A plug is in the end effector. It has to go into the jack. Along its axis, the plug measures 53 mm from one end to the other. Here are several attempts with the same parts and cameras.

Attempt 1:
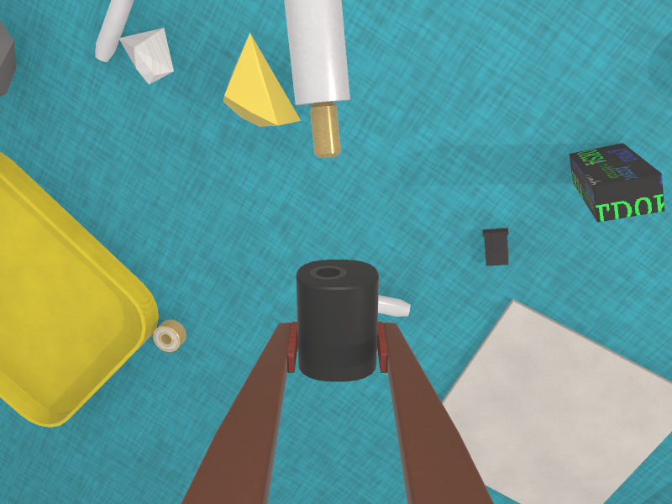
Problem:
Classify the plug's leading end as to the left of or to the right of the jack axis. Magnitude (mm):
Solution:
0.1 mm right

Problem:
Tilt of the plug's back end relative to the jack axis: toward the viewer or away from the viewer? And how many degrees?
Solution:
7 degrees away

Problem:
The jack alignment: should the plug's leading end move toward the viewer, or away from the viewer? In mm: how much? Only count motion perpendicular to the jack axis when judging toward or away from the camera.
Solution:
4.4 mm away
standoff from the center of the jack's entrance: 27.8 mm

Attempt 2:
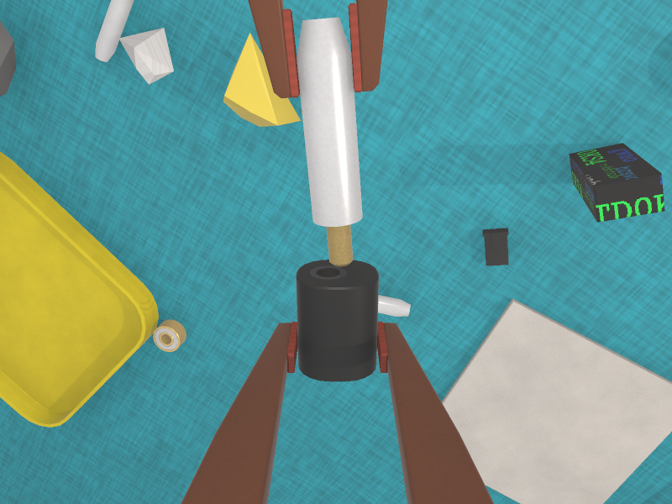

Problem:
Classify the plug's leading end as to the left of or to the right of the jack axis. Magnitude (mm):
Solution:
3.1 mm right

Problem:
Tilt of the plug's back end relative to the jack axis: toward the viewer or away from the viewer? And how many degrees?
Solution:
2 degrees toward

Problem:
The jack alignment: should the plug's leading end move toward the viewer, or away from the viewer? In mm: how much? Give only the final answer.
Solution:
0.6 mm toward
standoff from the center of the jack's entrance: 2.0 mm

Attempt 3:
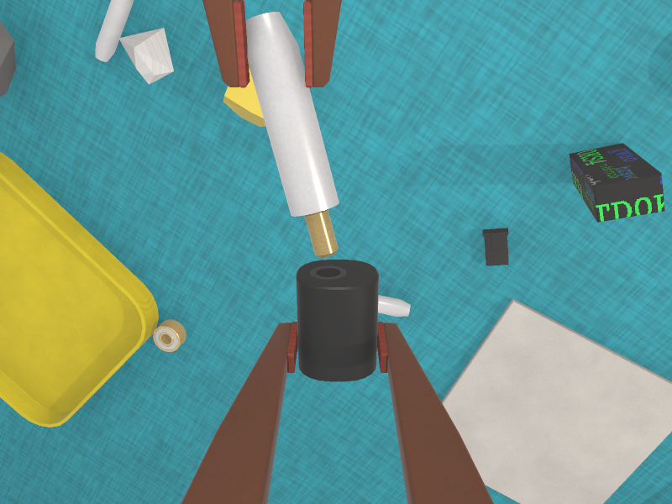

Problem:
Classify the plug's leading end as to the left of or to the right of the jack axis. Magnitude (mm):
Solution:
0.1 mm left

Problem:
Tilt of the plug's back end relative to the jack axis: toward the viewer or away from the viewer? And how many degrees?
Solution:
7 degrees away

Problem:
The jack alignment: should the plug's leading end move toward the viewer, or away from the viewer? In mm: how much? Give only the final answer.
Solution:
0.0 mm
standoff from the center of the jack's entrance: 4.4 mm

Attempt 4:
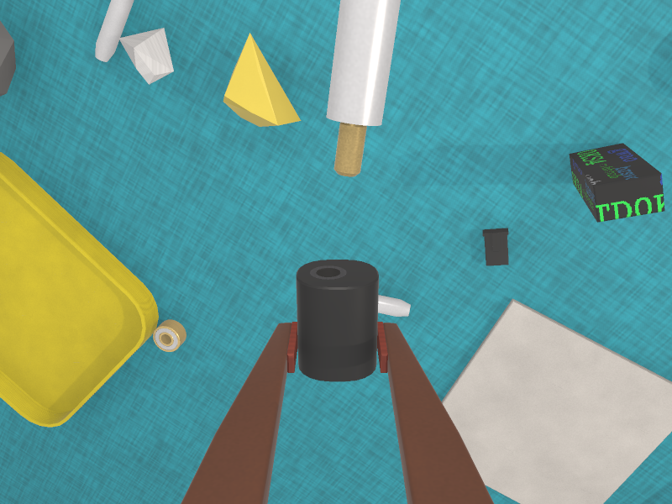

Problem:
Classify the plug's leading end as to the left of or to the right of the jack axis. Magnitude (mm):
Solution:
4.0 mm right

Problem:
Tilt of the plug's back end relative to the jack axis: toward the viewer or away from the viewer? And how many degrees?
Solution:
0 degrees

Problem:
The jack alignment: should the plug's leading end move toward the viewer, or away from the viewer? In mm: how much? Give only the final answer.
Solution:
6.4 mm away
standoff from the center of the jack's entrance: 24.5 mm

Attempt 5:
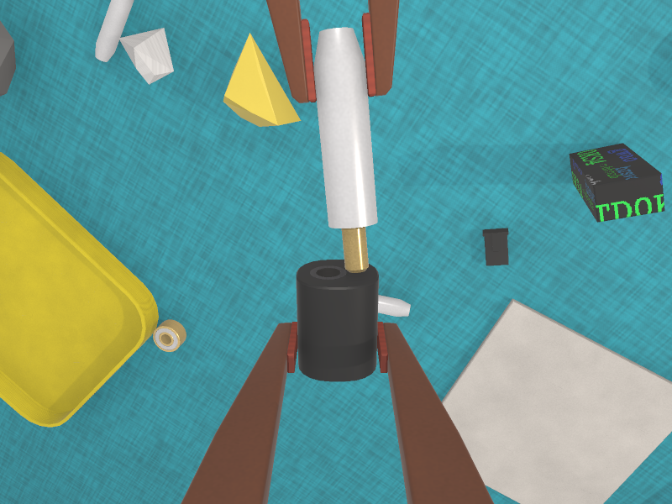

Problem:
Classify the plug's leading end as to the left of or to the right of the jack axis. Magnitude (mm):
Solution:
6.7 mm right

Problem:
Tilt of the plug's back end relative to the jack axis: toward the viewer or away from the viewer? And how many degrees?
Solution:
8 degrees away

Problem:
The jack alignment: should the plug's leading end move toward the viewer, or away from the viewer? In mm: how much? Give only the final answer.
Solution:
0.0 mm
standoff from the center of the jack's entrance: 0.5 mm

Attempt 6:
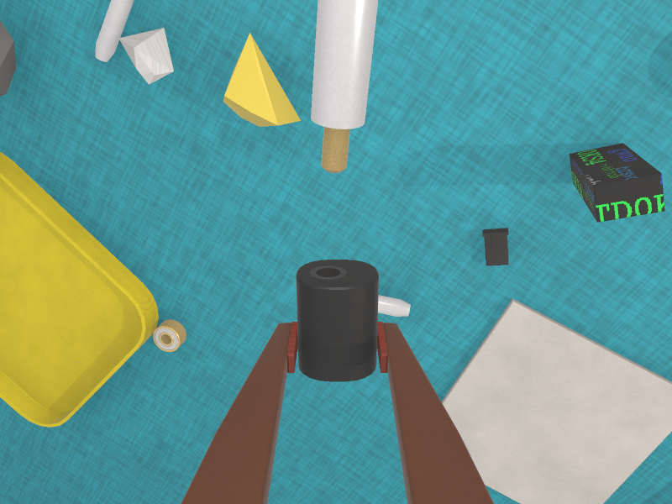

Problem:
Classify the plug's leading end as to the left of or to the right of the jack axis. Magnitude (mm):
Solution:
1.3 mm right

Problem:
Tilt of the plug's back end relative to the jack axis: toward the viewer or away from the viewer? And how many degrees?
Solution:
11 degrees toward

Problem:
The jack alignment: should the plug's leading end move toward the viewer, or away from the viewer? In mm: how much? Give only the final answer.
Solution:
0.6 mm away
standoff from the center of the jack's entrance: 24.3 mm

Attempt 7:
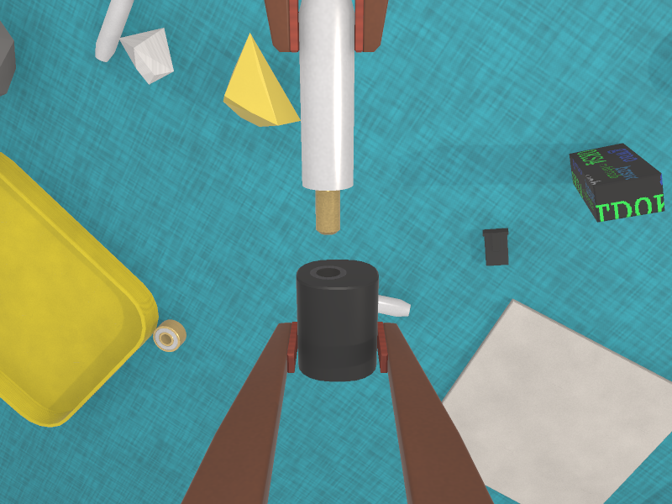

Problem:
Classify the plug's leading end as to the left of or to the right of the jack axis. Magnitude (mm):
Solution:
0.0 mm

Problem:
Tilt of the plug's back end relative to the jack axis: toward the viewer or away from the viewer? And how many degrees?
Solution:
0 degrees

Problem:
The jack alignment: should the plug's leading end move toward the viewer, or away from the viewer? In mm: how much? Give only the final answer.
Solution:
0.0 mm
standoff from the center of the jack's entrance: 9.8 mm

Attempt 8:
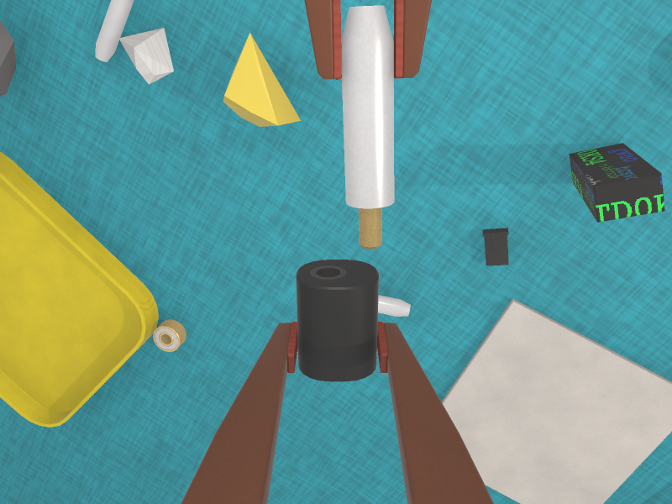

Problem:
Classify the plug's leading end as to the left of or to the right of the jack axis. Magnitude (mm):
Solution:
9.9 mm right

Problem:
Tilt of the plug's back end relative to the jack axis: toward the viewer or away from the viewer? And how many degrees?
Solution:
0 degrees

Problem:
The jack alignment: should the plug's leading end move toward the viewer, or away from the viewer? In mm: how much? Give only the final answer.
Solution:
6.0 mm toward
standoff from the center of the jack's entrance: 4.4 mm
